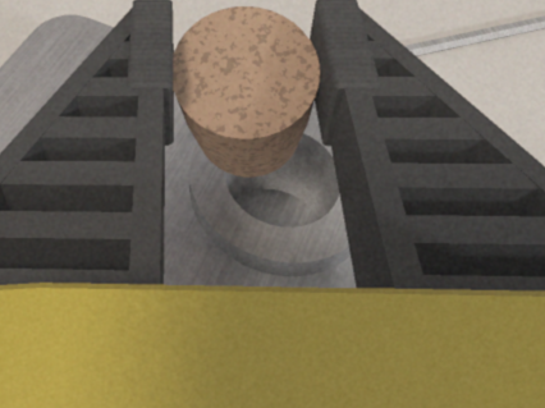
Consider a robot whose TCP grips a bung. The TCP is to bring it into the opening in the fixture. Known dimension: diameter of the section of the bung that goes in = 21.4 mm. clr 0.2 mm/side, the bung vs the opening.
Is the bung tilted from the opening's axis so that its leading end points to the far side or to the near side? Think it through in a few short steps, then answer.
If it were straight, the bung would be seen about 37° from end-on
It's seen about 23° from end-on
Its tail end leans 37 - 23 = 14° to the near side, so its leading end points to the far side
=> far side
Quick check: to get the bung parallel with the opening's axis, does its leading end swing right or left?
left
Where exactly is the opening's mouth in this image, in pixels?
(281, 174)
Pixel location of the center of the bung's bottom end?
(247, 126)
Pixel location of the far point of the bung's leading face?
(253, 80)
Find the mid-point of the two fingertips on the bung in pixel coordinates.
(241, 28)
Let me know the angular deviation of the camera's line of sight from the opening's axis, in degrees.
34°
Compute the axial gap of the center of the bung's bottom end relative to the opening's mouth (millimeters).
13.6 mm
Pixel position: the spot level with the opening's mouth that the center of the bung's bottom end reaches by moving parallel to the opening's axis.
(243, 169)
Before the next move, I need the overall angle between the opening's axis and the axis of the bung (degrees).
15°
